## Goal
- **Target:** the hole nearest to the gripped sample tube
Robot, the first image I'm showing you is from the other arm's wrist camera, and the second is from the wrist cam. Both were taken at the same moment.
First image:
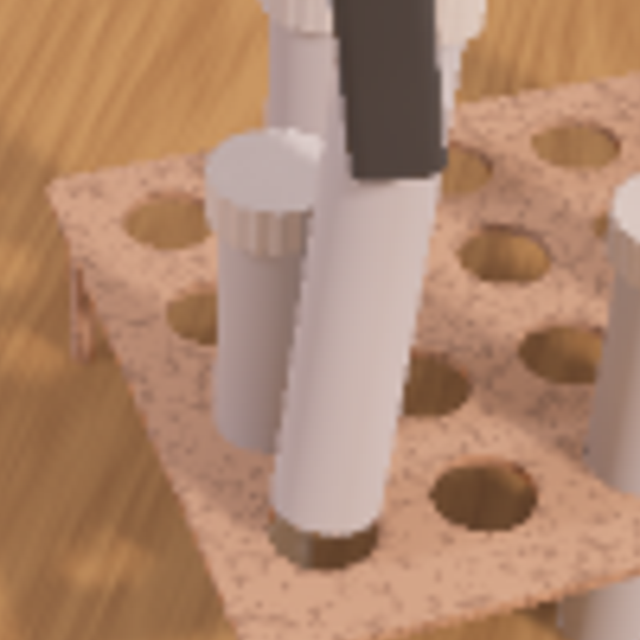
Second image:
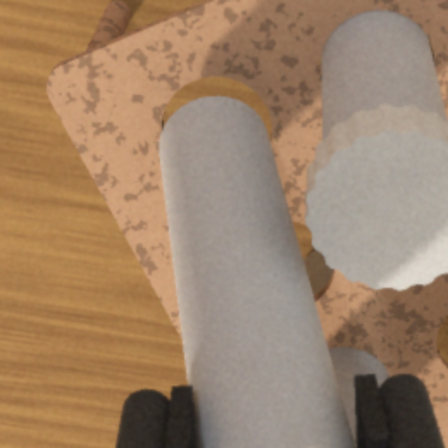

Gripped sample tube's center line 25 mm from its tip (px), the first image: (347, 370)
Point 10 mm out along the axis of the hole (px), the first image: (326, 484)
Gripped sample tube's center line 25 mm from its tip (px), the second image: (230, 227)
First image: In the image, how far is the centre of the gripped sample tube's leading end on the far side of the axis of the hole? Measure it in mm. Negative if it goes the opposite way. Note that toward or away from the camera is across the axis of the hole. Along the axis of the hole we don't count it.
-0.2
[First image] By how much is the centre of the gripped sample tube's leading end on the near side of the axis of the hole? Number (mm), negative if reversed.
0.2
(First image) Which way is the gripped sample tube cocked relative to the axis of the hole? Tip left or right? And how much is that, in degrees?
4.7° left
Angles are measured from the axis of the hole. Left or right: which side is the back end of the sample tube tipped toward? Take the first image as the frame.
Right
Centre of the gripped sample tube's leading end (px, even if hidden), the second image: (213, 143)
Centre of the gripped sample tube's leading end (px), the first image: (325, 505)
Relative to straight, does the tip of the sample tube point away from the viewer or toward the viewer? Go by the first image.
toward
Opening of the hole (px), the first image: (323, 529)
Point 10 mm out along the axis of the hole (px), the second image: (212, 154)
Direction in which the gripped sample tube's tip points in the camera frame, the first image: [-0.07, 0.85, 0.53]
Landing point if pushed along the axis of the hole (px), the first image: (323, 530)
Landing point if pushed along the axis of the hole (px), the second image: (215, 129)
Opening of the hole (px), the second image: (216, 129)
